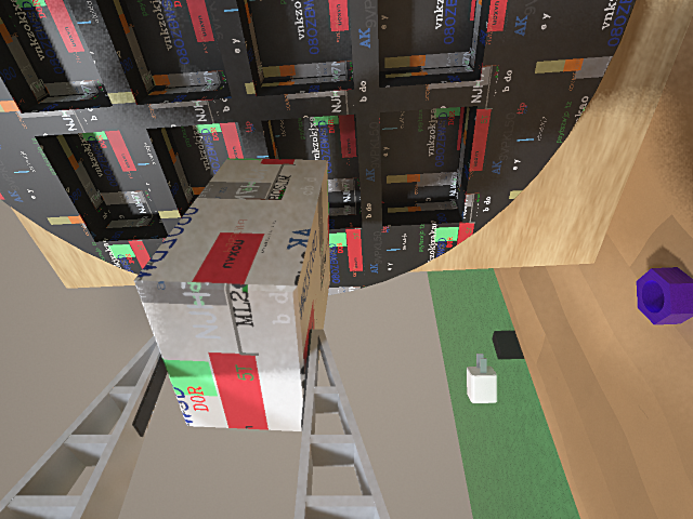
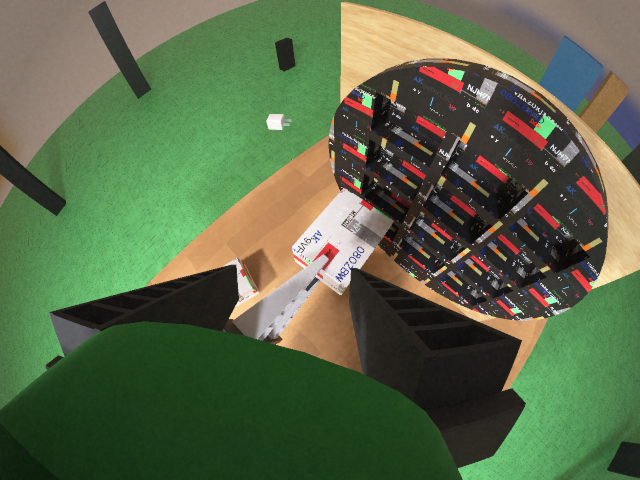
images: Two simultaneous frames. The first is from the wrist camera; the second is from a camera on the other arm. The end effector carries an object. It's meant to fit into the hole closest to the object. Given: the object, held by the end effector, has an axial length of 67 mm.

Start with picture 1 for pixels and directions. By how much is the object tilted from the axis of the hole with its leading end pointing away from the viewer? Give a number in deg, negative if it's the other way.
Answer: 4
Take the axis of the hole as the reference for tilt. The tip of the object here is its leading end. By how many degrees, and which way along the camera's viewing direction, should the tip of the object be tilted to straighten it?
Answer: 4° toward the camera
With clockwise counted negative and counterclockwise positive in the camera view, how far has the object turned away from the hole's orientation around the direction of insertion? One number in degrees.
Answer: -4°
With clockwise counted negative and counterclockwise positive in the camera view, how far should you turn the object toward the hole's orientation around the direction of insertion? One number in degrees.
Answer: +4°
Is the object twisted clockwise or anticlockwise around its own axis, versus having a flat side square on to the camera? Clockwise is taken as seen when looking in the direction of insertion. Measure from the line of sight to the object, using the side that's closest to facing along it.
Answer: anticlockwise
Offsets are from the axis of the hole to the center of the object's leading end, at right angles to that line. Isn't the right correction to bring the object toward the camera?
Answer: Yes
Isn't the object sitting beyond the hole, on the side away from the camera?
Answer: Yes
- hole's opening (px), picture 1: (316, 179)
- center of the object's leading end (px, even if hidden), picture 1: (283, 222)
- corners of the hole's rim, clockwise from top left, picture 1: (261, 120), (355, 114), (362, 227), (284, 231)
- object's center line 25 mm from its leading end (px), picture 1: (269, 262)
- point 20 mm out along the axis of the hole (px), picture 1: (312, 205)
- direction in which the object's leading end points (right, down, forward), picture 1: [0.05, -0.57, 0.82]
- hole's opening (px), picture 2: (383, 199)
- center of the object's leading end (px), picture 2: (365, 212)
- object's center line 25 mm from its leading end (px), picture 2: (349, 233)
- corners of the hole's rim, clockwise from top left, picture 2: (364, 173), (410, 206), (401, 224), (361, 194)
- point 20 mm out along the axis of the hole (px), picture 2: (371, 213)
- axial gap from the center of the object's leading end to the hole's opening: 27.7 mm
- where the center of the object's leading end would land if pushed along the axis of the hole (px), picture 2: (384, 192)
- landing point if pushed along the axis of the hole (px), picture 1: (292, 184)
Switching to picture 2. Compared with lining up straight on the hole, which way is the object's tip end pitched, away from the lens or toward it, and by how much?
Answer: Away from the lens, 3°
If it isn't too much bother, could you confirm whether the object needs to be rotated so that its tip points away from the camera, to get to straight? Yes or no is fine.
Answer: No
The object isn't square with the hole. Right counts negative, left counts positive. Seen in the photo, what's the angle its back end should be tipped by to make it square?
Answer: 4°
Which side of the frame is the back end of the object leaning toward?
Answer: Right
